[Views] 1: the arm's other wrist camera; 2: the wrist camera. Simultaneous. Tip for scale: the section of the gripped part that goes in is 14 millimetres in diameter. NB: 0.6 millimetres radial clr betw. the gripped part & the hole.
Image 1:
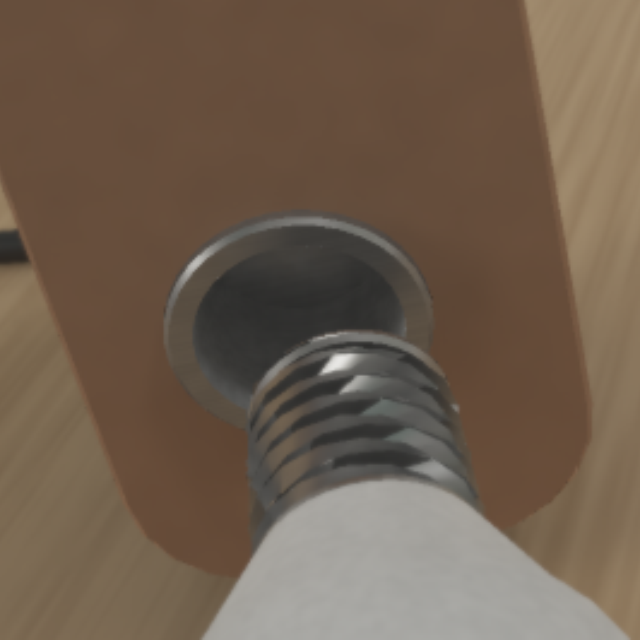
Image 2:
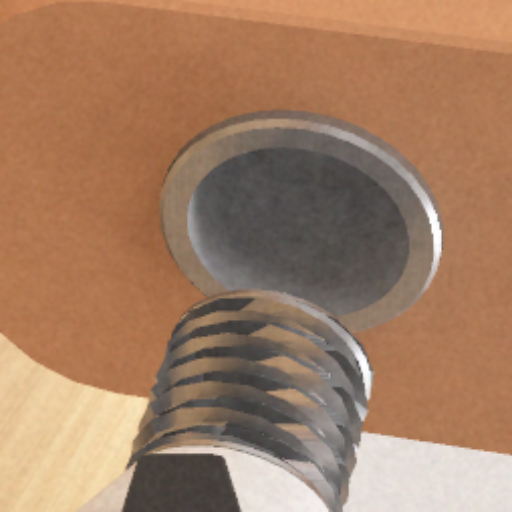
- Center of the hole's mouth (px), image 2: [297, 235]
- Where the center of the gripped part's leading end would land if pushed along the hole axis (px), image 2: [294, 269]
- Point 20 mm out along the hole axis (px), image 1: [307, 546]
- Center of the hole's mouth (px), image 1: [299, 335]
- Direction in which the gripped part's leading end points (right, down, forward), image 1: [-0.12, -0.44, 0.89]
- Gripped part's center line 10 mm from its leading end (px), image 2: [239, 473]
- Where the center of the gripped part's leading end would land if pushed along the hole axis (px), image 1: [343, 327]

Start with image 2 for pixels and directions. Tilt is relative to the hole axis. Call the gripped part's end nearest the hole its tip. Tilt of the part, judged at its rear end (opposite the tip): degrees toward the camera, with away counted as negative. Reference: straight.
-2.4°

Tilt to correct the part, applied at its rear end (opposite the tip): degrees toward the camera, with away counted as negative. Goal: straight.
2.4°
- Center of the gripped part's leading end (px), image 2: [271, 358]
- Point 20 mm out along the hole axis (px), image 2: [241, 449]
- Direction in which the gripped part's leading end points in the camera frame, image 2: [0.23, -0.66, 0.72]

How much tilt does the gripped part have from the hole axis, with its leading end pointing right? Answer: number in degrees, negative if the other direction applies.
0.9

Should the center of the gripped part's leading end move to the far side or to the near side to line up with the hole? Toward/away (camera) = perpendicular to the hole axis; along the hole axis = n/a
Near side

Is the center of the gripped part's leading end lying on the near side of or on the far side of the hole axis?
Far side
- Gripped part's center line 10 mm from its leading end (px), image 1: [366, 522]
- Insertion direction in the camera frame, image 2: [0.21, -0.63, 0.75]
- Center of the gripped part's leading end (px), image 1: [349, 408]

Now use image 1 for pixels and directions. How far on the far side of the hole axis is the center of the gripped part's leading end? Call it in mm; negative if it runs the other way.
-0.5

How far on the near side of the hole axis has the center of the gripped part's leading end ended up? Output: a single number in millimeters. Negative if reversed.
0.5

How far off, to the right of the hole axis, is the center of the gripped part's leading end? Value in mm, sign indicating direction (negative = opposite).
3.1

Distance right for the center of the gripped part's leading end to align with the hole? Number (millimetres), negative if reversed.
-3.1
